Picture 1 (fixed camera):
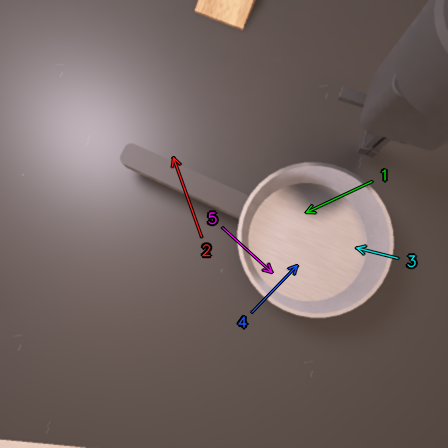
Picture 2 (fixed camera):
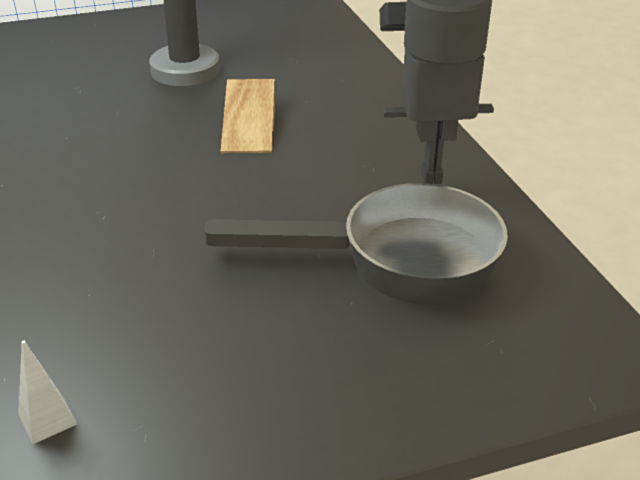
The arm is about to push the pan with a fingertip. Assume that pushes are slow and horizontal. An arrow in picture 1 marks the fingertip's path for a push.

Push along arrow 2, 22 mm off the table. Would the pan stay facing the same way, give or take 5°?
No.
